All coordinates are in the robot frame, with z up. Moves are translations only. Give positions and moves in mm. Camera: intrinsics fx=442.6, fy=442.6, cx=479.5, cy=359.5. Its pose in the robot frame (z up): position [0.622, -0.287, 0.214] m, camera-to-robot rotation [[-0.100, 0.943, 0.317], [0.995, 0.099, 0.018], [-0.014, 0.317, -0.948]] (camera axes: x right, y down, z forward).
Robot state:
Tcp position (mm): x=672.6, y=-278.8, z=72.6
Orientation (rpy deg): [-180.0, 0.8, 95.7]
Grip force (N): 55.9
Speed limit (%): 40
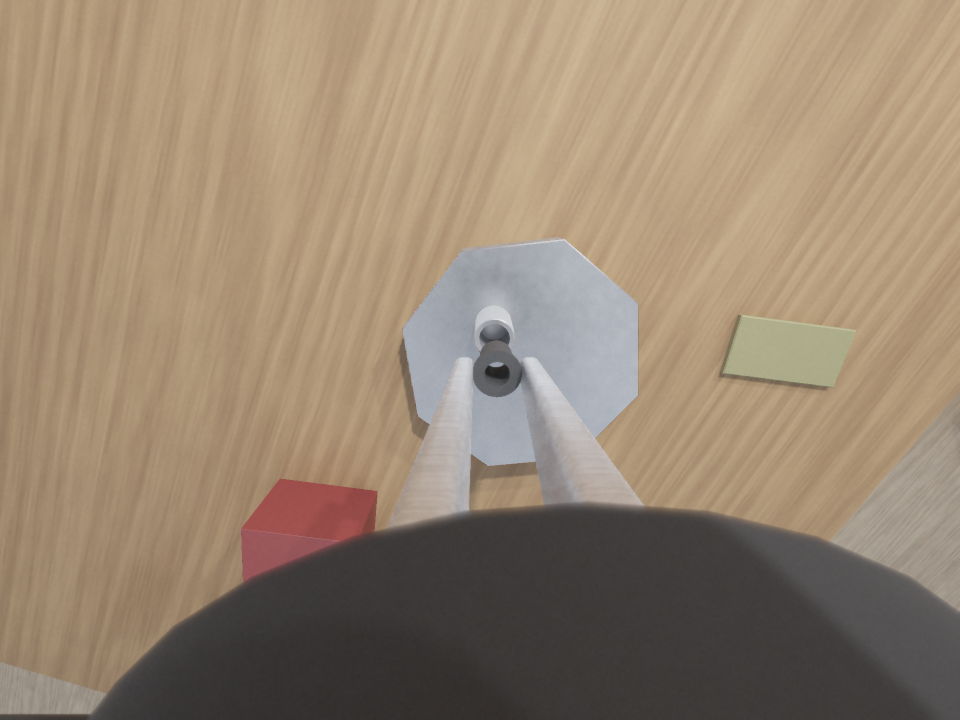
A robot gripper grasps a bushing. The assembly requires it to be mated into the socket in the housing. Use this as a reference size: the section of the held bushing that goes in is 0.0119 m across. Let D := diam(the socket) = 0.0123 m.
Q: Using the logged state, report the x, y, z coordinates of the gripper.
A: x=672.6, y=-278.8, z=72.6

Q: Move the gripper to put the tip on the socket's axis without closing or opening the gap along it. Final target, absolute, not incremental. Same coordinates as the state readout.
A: x=670.7, y=-279.3, z=72.6

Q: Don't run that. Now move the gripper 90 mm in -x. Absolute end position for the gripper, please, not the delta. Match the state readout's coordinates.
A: x=582.6, y=-278.8, z=72.6
